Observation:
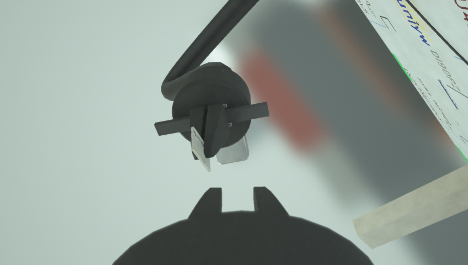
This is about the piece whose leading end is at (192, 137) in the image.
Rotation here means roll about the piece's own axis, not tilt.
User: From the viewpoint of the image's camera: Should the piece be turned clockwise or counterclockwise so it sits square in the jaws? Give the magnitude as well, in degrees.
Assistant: 5.7 degrees clockwise

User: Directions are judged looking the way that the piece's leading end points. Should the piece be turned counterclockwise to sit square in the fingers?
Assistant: yes
